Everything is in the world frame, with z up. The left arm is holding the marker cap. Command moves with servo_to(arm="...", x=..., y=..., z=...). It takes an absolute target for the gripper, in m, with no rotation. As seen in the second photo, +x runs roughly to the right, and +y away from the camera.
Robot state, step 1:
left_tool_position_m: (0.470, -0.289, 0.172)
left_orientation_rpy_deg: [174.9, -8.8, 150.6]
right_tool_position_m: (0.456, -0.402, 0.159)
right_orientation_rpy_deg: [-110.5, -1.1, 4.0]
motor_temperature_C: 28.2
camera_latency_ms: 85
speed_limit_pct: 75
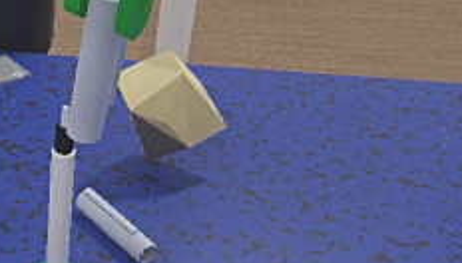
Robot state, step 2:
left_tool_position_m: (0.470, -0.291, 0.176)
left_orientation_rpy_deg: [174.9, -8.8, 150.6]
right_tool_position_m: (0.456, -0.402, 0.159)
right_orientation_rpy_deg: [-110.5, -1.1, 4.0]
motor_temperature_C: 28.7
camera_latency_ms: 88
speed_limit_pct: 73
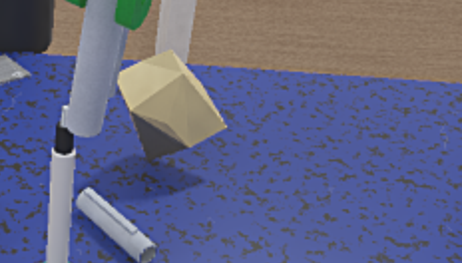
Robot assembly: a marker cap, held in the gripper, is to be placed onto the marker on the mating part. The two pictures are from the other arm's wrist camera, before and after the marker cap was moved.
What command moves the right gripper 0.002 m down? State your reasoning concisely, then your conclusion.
Now at (0.456, -0.402, 0.159)
Move by (0.000, 0.000, -0.002)
x: 0.456 + 0.000 = 0.456
y: -0.402 + 0.000 = -0.402
z: 0.159 - 0.002 = 0.157
=> servo_to(arm="right", x=0.456, y=-0.402, z=0.157)
